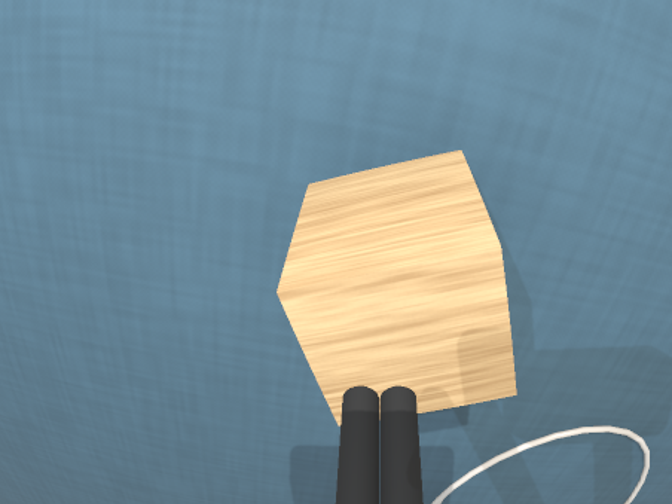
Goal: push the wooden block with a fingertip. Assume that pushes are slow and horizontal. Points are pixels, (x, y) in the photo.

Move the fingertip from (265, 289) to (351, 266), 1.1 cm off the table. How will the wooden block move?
It slides along with almost no turn.
